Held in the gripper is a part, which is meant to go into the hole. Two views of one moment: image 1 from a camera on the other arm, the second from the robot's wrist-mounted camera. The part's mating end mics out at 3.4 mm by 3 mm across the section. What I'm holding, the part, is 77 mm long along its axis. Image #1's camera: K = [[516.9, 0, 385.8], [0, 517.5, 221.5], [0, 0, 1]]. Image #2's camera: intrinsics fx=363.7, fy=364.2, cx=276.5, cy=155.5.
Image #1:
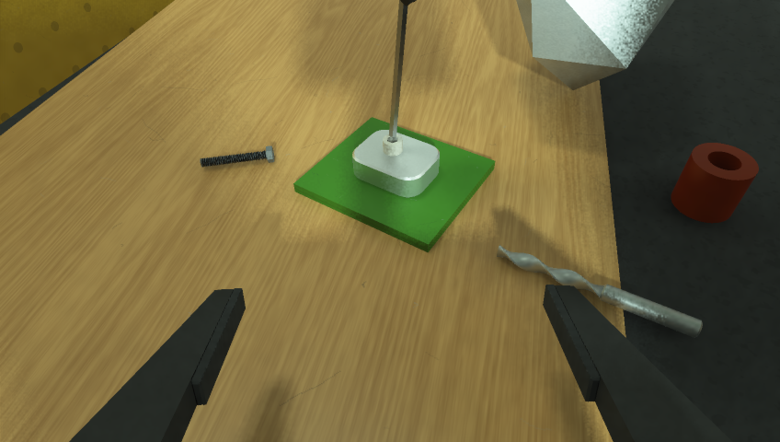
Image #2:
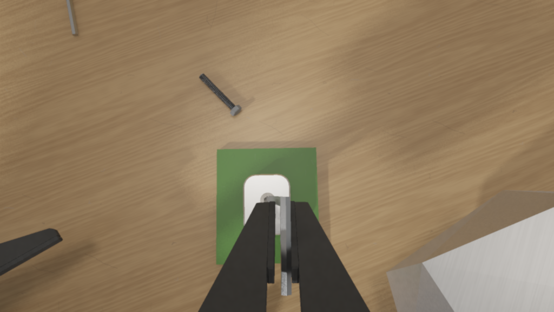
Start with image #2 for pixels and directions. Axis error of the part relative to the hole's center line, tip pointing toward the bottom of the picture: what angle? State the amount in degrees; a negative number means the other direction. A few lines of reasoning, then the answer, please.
Tip at (269, 199)
50 mm back along its center line: (277, 200)
If it were straight, that would be at (267, 194)
The difference has a component of 6.5 px toward the bottom of the picture
At about 2.73 px/mm, that's 6.5 / 2.73 = 2.4 mm
Its back end leans asin(2.4 / 50) = 3° that way, so its tip points toward the top of the picture
So: -3
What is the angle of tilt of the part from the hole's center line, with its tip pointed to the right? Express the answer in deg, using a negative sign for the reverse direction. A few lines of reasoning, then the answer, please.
Tip at (269, 199)
50 mm back along its center line: (277, 200)
If it were straight, that would be at (267, 194)
The difference has a component of 10.7 px to the right
At about 2.71 px/mm, that's 10.7 / 2.71 = 3.9 mm
Its back end leans asin(3.9 / 50) = 4° that way, so its tip points to the left
So: -4
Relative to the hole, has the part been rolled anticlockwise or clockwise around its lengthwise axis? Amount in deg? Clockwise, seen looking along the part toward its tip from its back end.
Hard to tell from this view: probably between 20° clockwise and 15° anticlockwise. A closer look or another angle would help.
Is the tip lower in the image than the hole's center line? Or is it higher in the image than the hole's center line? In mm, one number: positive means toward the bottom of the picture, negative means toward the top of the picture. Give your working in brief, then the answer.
Tip at (269, 199), hole at (267, 200)
Gap along the axis ≈ 1.2 mm
Pushed straight in, it lands at (269, 199)
Its miss has a component of 1.1 px toward the top of the picture
Scale that way ≈ 1.98 px/mm
Offset = 1.1 / 1.98 = 0.6 mm
So: -0.6
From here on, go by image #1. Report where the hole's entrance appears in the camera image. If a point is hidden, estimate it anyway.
(392, 139)
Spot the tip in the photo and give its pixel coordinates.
(392, 135)
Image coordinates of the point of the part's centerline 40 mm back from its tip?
(400, 35)
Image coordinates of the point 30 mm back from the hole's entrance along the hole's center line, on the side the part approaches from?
(391, 69)
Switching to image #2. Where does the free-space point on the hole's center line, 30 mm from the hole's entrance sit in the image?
(266, 198)
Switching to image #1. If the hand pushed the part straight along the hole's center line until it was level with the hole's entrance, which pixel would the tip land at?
(392, 137)
